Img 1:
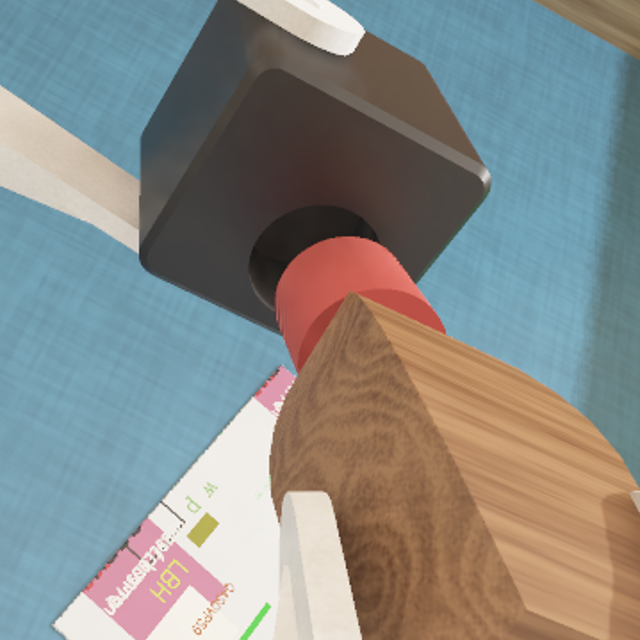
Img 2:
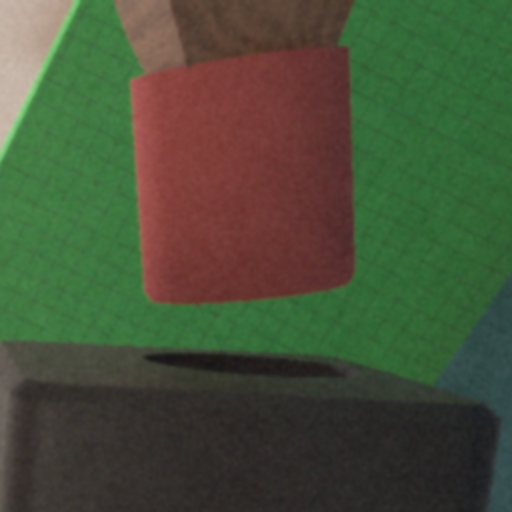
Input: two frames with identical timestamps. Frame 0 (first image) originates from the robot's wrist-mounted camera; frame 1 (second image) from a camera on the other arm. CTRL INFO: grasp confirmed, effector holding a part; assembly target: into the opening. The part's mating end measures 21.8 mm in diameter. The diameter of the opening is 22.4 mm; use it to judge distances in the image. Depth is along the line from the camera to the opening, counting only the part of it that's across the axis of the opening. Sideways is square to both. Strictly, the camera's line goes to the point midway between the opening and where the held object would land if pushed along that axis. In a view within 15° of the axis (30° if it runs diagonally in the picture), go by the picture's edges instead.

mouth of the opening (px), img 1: [314, 264]
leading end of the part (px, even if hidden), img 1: [339, 297]
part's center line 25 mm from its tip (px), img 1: [374, 361]
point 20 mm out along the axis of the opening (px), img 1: [330, 327]
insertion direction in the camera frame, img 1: [0.04, -0.60, 0.80]
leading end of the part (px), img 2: [247, 290]
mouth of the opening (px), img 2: [248, 364]
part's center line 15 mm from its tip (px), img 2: [240, 151]
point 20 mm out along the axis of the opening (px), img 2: [269, 175]
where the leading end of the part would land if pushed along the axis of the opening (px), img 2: [239, 360]
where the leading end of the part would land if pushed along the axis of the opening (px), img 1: [332, 273]
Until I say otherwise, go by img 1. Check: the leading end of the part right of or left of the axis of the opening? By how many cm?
0.25 cm right
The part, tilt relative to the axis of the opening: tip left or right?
left
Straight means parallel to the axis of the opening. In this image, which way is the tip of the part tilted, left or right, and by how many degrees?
Left, 5 degrees
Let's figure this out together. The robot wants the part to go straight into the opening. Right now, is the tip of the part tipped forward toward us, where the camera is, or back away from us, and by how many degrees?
Back away from us, 8 degrees.
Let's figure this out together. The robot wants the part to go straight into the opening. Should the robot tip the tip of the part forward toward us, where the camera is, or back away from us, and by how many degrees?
Forward toward us, 8 degrees.
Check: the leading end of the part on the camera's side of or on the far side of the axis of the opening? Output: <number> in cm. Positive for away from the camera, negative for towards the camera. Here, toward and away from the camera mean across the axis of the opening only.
0.27
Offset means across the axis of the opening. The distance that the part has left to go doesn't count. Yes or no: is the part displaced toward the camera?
No
